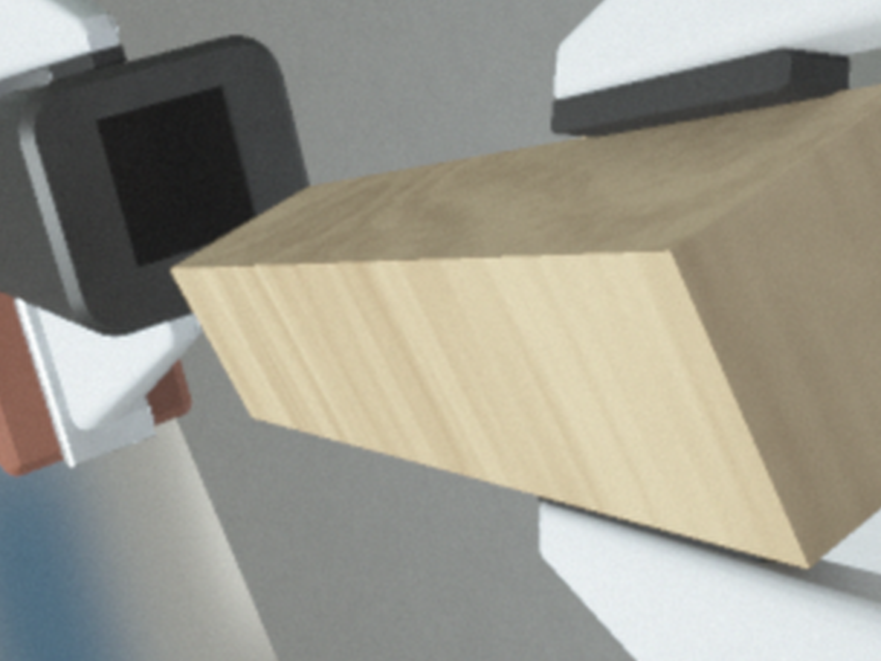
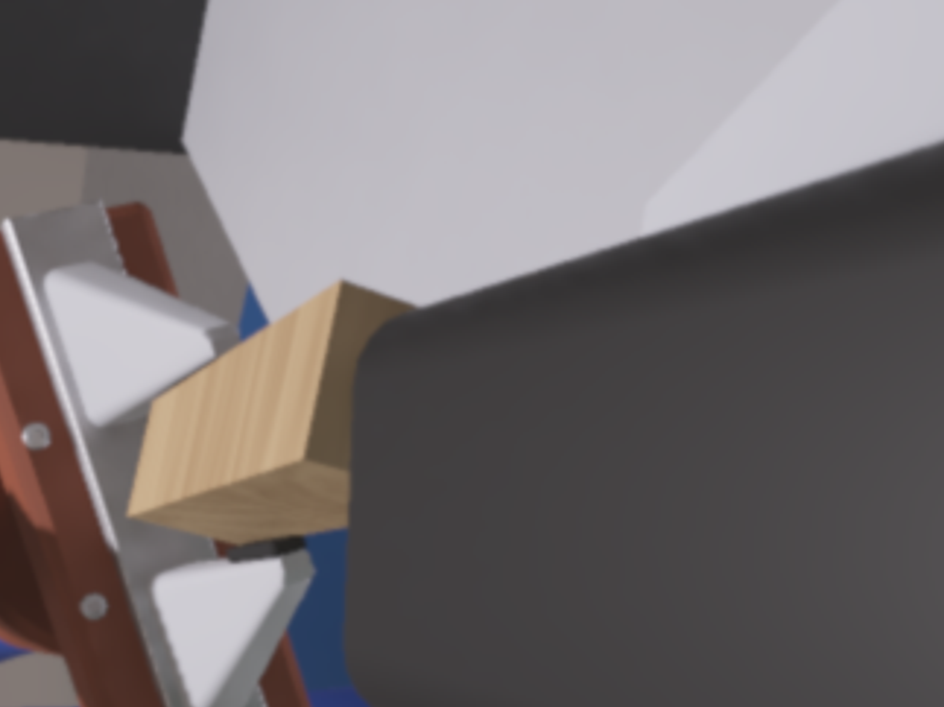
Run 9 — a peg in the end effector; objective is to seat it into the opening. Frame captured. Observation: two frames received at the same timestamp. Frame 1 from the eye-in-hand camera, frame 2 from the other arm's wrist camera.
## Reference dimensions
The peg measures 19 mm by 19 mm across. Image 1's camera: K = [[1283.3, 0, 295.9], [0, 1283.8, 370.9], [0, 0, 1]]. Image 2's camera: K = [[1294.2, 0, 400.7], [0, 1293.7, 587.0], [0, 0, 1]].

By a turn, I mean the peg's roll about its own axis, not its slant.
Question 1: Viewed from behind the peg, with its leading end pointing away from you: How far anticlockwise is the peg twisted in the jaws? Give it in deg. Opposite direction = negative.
+31
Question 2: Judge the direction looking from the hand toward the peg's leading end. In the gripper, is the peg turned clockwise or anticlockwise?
anticlockwise
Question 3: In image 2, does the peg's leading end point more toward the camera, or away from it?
toward
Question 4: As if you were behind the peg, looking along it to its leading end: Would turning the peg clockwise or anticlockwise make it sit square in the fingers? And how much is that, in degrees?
clockwise, 31°
